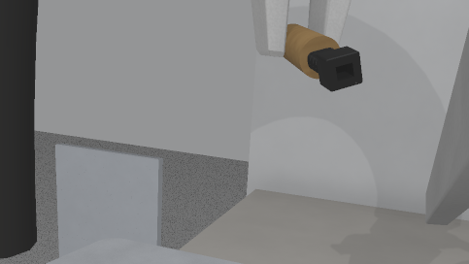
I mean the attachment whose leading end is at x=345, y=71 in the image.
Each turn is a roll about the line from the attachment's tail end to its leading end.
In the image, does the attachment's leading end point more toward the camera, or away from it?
toward
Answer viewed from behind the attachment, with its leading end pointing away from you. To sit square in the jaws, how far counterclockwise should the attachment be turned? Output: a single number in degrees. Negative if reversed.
20
